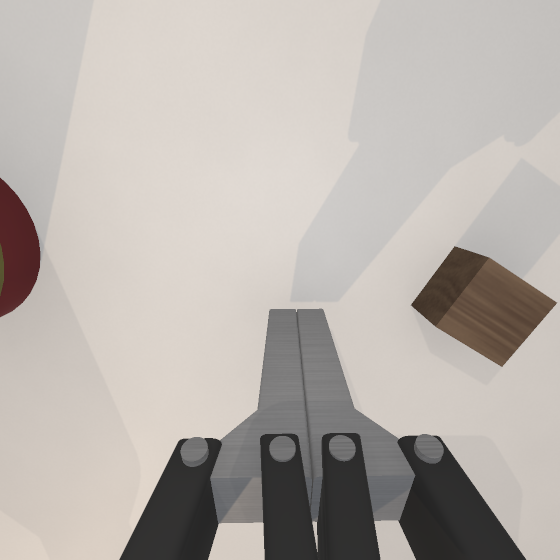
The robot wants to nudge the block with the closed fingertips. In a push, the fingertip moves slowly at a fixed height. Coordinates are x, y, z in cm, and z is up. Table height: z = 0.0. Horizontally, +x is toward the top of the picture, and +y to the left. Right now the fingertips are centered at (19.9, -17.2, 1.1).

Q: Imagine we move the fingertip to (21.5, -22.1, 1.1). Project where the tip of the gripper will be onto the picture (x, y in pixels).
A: (462, 279)

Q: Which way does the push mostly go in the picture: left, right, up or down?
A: right

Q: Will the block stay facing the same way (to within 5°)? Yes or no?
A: No

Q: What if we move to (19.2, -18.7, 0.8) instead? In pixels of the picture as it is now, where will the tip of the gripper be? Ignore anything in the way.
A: (342, 346)

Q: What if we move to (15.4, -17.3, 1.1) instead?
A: (297, 452)
